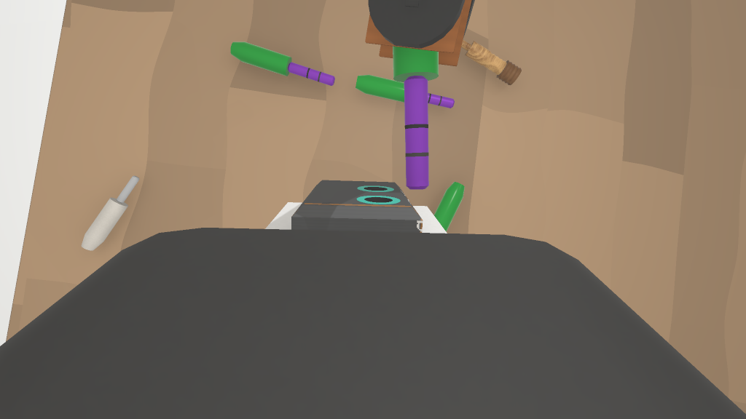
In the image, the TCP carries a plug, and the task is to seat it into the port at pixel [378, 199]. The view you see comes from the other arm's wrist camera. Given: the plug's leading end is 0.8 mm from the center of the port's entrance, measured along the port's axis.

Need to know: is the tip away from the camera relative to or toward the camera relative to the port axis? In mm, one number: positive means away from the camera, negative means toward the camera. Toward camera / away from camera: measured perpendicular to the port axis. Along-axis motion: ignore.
+15
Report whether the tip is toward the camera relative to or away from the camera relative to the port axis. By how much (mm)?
Away, 15 mm
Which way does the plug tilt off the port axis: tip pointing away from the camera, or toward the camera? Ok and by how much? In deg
Toward, 4 degrees
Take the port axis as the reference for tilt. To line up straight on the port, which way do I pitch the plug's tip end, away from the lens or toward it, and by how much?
Away from the lens, 4°
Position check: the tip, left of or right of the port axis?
Right
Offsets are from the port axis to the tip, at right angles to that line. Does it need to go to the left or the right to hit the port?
left
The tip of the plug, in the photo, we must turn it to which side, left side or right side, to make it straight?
left
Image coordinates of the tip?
(417, 188)
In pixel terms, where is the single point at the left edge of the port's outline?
(364, 199)
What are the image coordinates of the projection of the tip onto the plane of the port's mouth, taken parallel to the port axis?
(417, 191)
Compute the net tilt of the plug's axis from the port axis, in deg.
6 degrees
